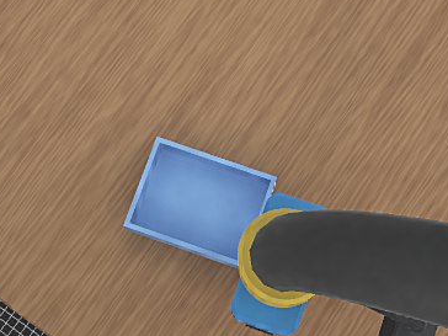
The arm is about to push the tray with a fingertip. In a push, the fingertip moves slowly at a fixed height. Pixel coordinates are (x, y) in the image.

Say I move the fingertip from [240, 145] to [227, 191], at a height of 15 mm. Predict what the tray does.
It slides, and turns clockwise by about 10° (seen from above).
